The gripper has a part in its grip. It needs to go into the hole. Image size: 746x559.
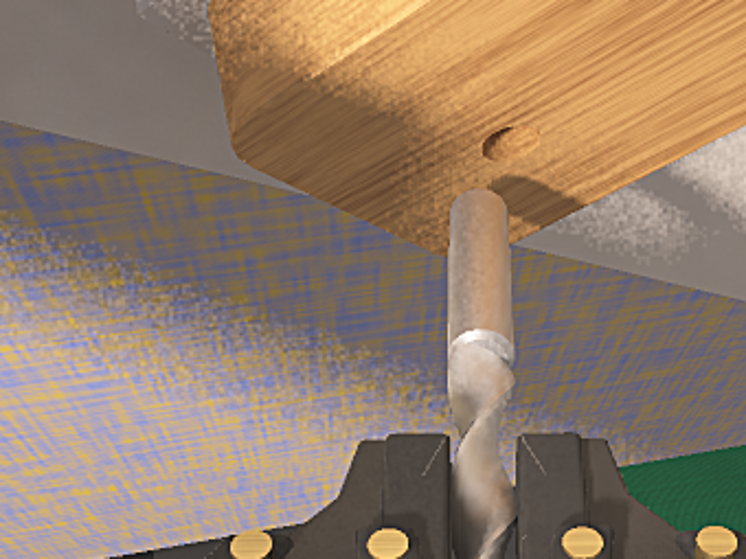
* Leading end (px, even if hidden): [478, 211]
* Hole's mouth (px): [511, 143]
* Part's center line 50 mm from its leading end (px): [482, 415]
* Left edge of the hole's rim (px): [481, 151]
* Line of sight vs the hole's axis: 59°
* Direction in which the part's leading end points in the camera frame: [-0.03, -0.72, 0.69]
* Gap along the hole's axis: 9.3 mm
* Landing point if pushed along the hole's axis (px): [467, 161]
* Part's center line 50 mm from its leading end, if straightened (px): [545, 497]
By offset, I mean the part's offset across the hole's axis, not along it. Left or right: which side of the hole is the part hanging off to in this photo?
left
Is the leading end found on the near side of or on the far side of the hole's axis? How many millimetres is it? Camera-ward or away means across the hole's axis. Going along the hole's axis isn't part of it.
Far side, 2.1 mm
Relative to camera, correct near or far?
Near
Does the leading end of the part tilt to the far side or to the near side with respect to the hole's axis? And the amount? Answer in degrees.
Far side, 30°
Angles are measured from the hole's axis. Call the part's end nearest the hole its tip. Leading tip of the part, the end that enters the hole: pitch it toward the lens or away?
Toward the lens
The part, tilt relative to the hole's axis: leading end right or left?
Right
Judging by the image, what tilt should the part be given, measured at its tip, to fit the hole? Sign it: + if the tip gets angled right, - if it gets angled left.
-6°
